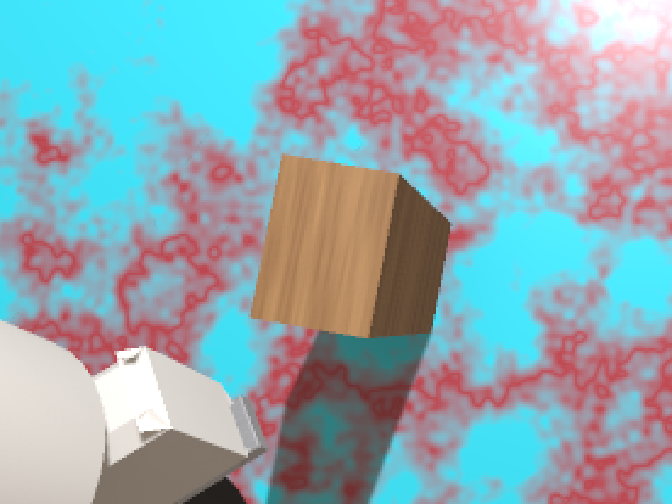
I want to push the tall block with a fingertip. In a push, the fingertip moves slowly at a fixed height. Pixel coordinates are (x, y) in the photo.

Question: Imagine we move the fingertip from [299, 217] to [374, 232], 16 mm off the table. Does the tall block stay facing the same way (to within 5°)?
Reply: No.

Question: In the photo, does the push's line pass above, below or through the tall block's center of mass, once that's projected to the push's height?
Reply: Above it

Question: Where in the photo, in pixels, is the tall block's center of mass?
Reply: [371, 260]

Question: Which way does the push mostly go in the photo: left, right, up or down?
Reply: right
